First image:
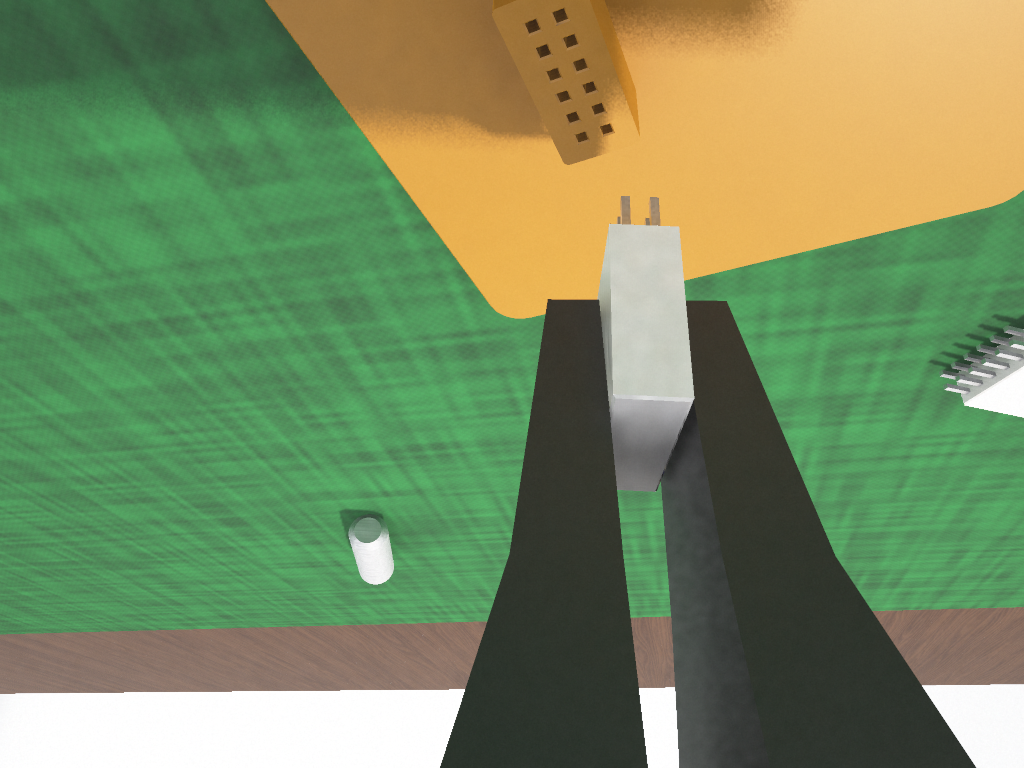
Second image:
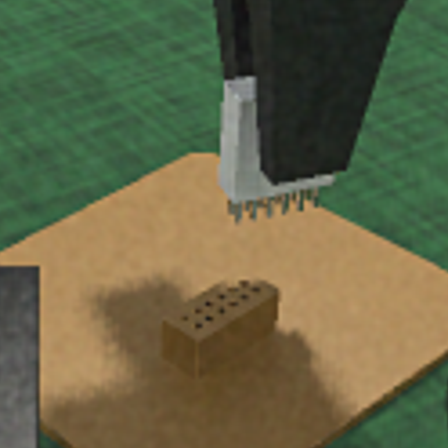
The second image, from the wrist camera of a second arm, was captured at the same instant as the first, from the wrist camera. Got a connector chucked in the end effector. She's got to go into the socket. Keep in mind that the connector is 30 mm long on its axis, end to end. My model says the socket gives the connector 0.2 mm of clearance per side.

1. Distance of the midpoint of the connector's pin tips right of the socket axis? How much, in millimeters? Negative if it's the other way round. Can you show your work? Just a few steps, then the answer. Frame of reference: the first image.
Leading end at (629, 248), socket at (571, 82)
Gap along the axis ≈ 14.7 mm
Pushed straight in, it lands at (623, 170)
Its miss has a component of 47.6 px right
Scale that way ≈ 7.54 px/mm
Offset = 47.6 / 7.54 = 6.3 mm
So: 6.3
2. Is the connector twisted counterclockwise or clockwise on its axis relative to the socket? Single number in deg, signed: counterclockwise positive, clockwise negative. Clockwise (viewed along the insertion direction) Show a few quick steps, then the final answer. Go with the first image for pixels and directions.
Across its leading end, its midline runs from (612, 248) to (646, 249)
Matched to the socket, that would run from (612, 253) to (646, 244)
So it's rolled about 24° clockwise
So: -24
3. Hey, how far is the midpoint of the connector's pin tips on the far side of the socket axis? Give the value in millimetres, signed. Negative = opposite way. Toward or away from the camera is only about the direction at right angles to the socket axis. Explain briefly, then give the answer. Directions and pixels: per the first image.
The first image: leading end at (629, 248), socket at (571, 82)
The second image: leading end at (273, 209), socket at (221, 303)
Let g be the gap along the axis, d the offset away from the first image's camera, and s the offset to the right in the first image
s ≈ 6.3 mm
In the first image it looks 20.8 mm out along the axis: 0.59 g + 0.8 d - 0.04 s = 20.8
In the second image it looks 9.5 mm across the axis (right is positive): 0.84 d - 0.54 s = 9.5
Solving: g = 14.9 mm, d = 15.4 mm
So: 15.4
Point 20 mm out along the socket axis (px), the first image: (574, 195)
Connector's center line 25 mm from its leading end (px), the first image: (636, 413)
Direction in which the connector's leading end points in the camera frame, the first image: [0.05, -0.84, 0.53]
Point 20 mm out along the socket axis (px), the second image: (226, 222)
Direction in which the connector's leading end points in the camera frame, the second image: [0.03, 0.73, 0.68]
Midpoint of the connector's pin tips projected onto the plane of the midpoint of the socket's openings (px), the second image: (268, 268)
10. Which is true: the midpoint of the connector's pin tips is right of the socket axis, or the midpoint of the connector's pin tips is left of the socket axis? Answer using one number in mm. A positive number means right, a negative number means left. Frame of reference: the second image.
9.2
